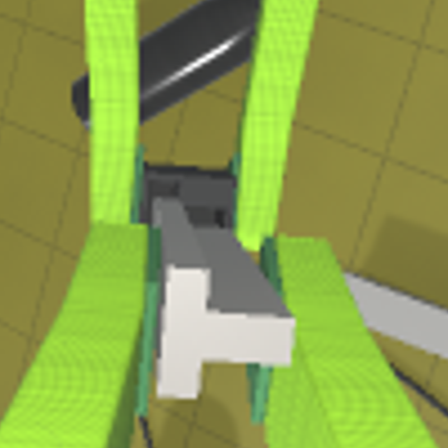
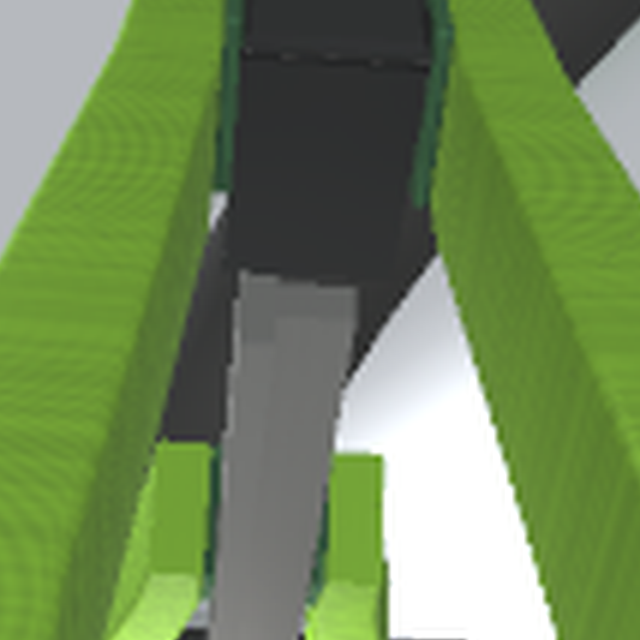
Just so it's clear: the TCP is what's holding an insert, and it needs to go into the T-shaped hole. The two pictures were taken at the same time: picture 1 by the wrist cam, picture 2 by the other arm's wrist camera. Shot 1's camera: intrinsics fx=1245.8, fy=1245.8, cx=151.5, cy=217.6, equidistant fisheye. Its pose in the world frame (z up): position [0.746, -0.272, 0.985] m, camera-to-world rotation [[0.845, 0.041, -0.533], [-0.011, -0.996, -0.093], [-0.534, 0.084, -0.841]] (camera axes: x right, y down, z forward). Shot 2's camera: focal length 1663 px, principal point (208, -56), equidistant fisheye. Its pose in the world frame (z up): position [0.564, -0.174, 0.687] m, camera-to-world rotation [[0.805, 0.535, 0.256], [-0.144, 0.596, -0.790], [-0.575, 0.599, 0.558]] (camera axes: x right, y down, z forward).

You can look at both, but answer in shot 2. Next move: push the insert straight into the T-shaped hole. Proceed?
No. Shift the insert 1.6 mm to the near side. Then push it straight in.
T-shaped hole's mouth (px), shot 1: (186, 221)
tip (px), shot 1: (190, 239)
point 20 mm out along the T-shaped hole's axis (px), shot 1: (190, 232)
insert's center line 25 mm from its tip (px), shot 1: (197, 258)
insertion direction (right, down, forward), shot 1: [-0.01, -0.09, 1.00]
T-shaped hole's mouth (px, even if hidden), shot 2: (306, 218)
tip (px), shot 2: (298, 300)
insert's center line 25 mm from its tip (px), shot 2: (280, 431)
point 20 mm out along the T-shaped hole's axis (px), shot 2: (290, 338)
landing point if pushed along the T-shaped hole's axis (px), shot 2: (310, 207)
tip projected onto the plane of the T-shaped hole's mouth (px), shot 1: (187, 230)
